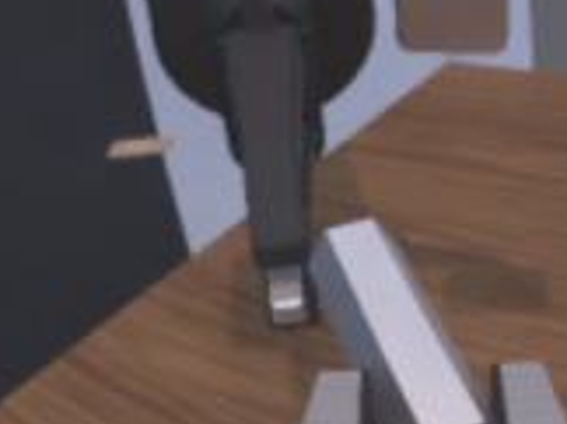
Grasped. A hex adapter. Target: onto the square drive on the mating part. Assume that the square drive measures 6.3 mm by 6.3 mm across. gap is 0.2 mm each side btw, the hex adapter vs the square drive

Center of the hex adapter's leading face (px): (351, 253)
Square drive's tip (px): (288, 315)
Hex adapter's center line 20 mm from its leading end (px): (393, 338)
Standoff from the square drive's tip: 11.5 mm
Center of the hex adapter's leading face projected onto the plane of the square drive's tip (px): (342, 208)
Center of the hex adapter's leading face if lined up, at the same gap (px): (294, 360)
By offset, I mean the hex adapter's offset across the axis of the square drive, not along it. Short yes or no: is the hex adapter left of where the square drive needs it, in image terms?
No
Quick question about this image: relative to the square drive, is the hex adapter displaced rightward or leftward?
It's displaced rightward.
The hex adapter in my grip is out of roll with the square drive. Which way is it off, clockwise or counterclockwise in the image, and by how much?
Counterclockwise, by 29°.
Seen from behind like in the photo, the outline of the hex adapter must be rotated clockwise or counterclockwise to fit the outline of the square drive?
clockwise
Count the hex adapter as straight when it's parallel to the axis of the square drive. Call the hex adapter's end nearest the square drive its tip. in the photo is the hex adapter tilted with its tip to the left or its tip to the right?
left
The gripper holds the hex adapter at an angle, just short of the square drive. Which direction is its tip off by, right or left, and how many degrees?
Left, 10 degrees
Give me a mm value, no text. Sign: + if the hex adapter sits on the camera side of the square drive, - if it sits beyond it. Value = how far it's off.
25.2
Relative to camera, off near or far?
Near
